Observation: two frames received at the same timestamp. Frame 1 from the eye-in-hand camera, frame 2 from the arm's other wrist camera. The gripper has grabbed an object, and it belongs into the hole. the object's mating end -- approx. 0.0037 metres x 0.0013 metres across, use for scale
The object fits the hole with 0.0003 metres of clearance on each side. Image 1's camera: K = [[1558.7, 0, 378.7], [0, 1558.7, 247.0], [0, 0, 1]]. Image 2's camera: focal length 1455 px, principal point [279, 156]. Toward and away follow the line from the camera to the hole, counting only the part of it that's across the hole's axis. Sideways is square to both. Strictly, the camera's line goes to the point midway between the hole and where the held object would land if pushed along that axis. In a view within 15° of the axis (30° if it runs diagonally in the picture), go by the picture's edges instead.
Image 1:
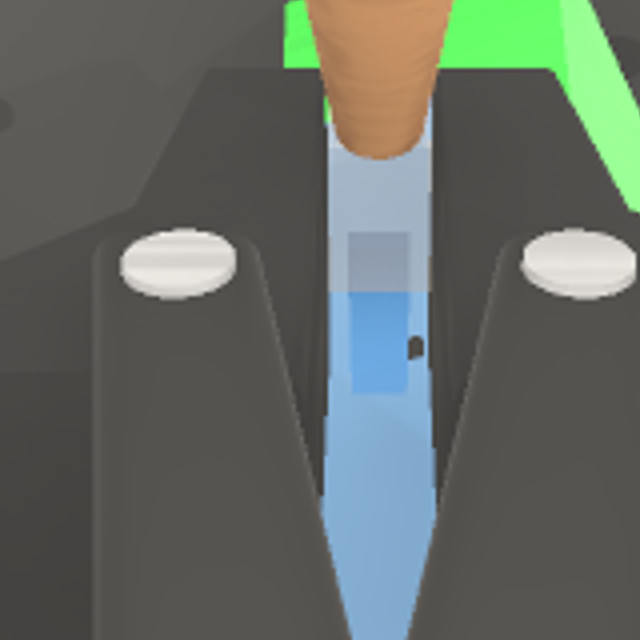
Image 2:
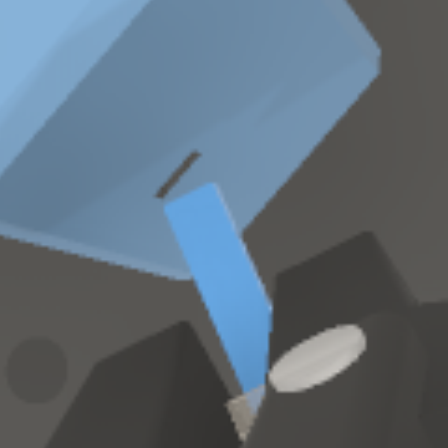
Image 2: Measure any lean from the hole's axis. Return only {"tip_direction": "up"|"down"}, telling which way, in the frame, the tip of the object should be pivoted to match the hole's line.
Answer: {"tip_direction": "down"}
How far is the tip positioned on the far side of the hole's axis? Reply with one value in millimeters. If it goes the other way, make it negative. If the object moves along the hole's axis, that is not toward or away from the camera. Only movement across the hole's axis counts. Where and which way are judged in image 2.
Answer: -4.4
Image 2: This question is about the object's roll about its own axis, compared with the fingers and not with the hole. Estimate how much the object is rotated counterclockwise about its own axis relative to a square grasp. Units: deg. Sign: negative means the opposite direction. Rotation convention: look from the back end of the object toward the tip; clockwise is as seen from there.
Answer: 0
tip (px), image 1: [379, 386]
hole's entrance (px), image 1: [395, 352]
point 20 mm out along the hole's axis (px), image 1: [266, 192]
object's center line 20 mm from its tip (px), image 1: [379, 201]
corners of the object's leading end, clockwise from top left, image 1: [351, 378], [406, 378], [406, 395], [351, 395]
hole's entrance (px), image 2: [177, 174]
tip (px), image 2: [189, 194]
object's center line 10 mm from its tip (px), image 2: [251, 334]
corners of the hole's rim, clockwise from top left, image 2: [193, 149], [200, 153], [161, 199], [153, 196]
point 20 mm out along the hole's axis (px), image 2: [393, 370]
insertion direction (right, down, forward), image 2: [-0.72, -0.63, 0.28]
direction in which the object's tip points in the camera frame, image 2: [-0.41, -0.89, 0.22]
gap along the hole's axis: 3.0 mm
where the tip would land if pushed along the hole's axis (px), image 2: [157, 165]
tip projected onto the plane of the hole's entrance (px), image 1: [396, 407]
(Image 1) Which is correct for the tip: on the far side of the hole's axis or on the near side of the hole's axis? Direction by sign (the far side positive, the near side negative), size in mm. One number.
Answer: -3.7
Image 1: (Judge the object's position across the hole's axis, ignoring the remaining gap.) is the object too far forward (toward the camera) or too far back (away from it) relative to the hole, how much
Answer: too far forward, 3.7 mm
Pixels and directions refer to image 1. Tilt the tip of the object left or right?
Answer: Right
